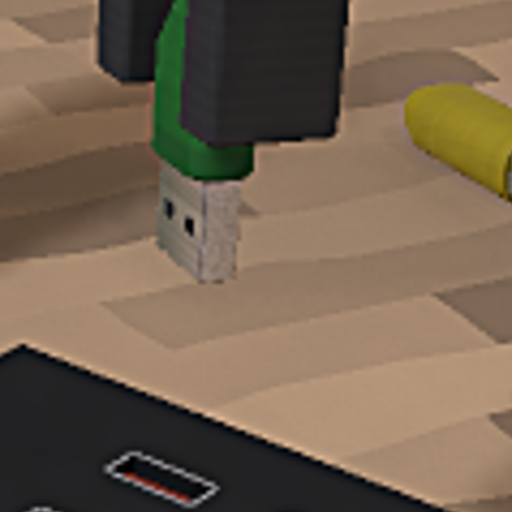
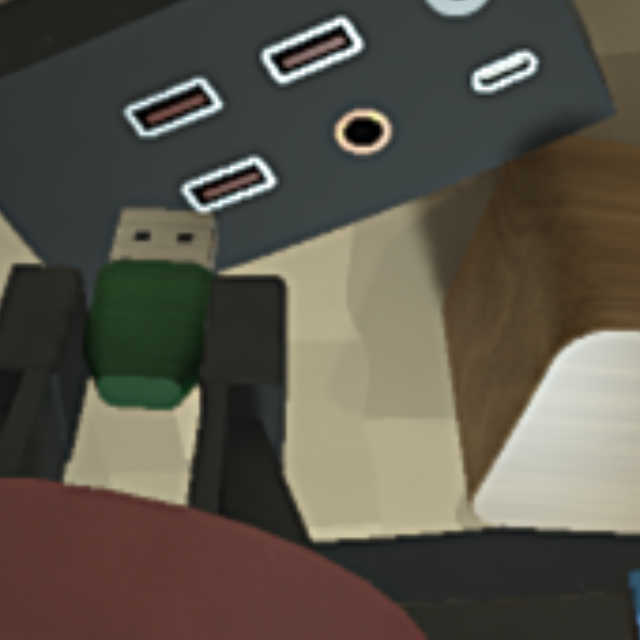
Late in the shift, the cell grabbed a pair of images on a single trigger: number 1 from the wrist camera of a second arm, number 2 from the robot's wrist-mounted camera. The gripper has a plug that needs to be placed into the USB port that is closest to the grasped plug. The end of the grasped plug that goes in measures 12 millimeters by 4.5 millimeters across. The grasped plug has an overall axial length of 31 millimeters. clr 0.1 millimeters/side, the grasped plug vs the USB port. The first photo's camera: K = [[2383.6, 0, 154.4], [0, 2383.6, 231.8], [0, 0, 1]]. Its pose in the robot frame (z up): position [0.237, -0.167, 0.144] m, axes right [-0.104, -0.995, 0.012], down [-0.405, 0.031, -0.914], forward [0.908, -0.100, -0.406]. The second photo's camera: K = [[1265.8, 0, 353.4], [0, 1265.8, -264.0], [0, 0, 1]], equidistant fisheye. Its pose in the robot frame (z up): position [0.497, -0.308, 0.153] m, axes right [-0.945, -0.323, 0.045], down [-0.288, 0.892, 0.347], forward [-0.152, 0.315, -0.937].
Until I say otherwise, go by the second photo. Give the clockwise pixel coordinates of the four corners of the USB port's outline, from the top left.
(128, 111), (200, 81), (217, 105), (145, 133)

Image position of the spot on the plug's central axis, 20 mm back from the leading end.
(150, 328)

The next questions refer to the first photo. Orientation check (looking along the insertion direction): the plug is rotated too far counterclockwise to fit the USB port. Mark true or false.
False

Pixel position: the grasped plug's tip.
(194, 263)

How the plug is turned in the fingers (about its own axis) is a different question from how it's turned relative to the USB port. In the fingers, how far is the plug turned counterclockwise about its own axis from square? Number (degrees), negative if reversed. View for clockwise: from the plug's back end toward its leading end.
0

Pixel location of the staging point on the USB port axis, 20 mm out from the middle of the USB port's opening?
(163, 326)

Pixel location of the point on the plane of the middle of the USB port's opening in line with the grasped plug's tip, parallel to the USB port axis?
(190, 481)

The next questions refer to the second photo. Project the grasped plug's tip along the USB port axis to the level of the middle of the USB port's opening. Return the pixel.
(184, 92)

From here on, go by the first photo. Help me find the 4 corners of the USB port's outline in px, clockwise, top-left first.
(108, 470), (133, 454), (215, 488), (189, 504)

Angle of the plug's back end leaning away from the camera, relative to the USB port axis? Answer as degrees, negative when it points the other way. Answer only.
3

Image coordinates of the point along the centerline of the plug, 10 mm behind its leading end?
(200, 179)

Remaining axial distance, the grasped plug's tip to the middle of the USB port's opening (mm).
28.2 mm

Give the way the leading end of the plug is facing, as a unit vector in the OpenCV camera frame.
[-0.06, 0.93, 0.35]

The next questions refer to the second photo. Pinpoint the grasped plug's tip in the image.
(170, 222)

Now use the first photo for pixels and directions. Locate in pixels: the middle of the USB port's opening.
(161, 479)

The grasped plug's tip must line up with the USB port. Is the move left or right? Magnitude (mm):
3.4 mm left

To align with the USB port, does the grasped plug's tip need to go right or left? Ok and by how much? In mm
3.4 mm left

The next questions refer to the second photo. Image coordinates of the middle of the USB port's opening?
(172, 108)

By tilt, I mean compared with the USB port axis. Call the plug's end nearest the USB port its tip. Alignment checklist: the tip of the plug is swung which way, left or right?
right

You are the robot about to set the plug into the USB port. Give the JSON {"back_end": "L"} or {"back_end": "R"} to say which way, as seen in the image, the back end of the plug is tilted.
{"back_end": "L"}
